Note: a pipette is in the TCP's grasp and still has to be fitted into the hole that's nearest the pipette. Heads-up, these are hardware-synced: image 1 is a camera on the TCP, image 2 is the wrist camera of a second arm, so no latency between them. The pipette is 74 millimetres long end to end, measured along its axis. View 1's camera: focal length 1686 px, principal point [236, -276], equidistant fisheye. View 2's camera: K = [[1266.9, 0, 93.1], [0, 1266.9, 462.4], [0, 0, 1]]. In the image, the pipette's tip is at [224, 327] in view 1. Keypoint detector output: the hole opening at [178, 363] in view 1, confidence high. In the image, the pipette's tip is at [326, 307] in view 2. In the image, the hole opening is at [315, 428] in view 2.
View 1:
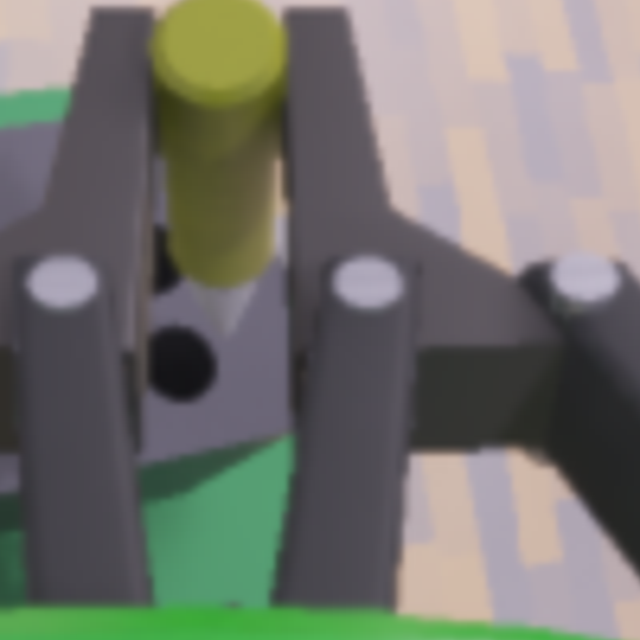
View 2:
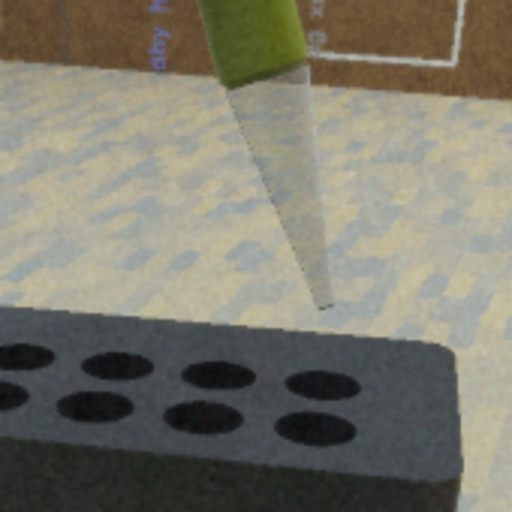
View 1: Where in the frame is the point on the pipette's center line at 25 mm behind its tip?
[222, 254]
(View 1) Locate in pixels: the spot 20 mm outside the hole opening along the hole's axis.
[235, 319]
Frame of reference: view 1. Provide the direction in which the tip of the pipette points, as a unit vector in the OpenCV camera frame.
[0.00, 0.62, 0.78]
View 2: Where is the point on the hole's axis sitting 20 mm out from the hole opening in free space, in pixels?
[329, 279]
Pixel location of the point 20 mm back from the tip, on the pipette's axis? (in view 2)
[284, 147]
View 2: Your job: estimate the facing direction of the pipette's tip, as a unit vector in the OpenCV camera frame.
[0.30, 0.92, 0.25]
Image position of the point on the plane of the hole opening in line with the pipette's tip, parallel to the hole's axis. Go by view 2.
[315, 428]
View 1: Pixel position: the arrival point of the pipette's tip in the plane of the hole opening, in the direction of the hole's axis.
[178, 363]
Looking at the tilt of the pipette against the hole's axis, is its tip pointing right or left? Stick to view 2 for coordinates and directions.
right
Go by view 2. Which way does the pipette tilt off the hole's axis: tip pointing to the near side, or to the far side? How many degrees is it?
8° to the near side
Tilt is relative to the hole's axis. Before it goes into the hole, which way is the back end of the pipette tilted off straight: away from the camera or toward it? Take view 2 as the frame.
The back end is tilted 8° away from the camera.
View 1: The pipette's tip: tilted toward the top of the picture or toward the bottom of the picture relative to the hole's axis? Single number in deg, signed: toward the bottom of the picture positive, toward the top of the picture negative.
1
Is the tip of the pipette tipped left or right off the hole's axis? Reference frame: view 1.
right
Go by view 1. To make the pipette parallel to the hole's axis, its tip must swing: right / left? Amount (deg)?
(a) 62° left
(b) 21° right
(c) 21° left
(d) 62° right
c
